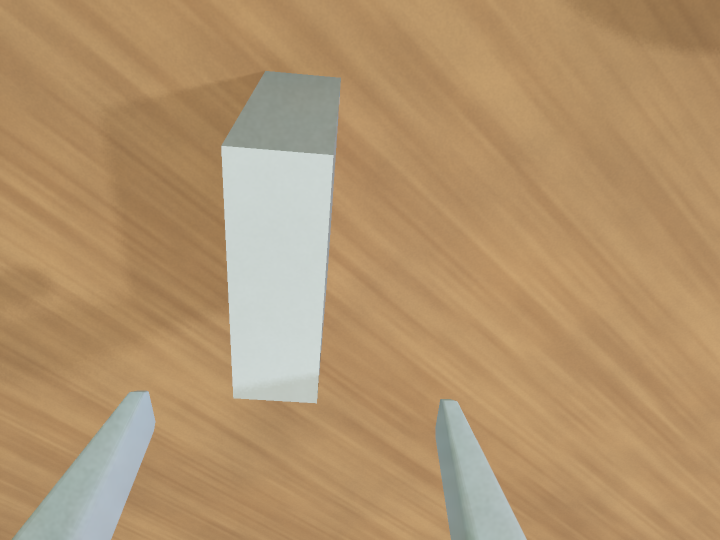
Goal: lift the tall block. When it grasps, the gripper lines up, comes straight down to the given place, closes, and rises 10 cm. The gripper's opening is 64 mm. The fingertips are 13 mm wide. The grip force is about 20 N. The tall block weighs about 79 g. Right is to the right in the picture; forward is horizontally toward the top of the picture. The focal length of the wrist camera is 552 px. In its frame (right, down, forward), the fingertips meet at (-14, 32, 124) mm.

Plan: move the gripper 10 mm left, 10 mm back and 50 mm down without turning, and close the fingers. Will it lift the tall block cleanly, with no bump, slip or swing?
Yes.

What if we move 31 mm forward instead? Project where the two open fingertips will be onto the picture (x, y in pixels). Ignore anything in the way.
(119, 292) and (449, 303)

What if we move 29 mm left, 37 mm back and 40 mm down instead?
(125, 396) and (325, 401)

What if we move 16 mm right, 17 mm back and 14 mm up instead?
(222, 510) and (512, 516)
